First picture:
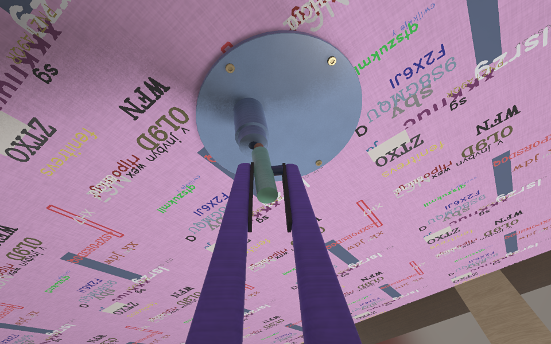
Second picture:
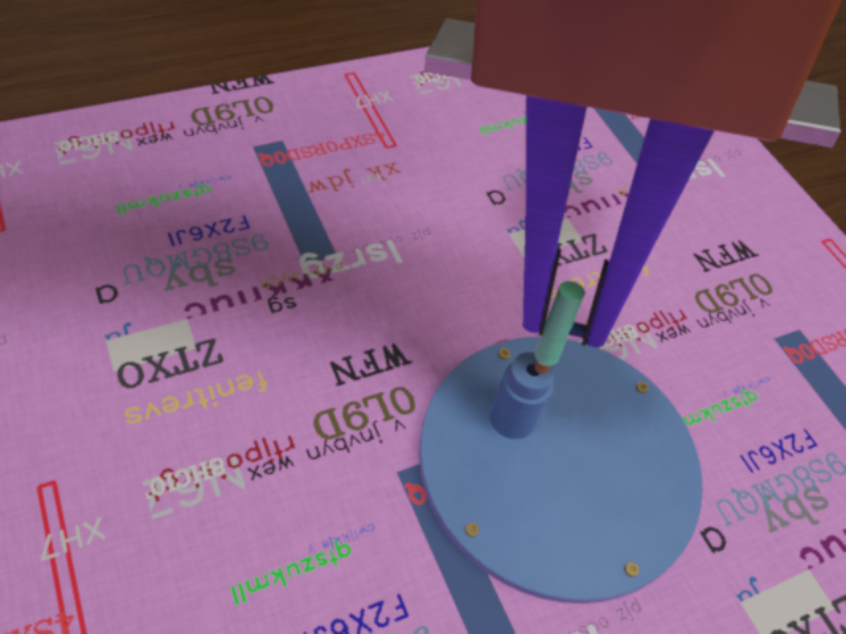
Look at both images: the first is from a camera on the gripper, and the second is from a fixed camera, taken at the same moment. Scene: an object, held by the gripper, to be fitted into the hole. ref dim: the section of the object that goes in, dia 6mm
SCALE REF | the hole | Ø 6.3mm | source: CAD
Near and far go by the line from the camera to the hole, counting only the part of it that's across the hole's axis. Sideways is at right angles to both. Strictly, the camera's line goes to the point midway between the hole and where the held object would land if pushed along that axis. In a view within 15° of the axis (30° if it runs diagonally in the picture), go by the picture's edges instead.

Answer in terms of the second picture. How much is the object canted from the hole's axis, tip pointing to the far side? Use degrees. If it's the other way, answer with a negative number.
-7
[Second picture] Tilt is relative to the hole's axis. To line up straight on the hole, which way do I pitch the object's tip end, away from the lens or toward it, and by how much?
Away from the lens, 7°
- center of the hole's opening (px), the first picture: (253, 145)
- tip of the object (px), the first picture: (258, 147)
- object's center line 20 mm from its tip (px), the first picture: (261, 164)
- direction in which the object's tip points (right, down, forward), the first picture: [-0.14, -0.57, 0.81]
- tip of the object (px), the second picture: (541, 368)
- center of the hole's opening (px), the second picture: (533, 370)
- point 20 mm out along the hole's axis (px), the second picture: (544, 343)
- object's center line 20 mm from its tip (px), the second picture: (553, 337)
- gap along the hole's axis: 2.3 mm
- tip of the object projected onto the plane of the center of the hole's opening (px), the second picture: (540, 371)
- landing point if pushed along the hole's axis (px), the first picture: (258, 144)
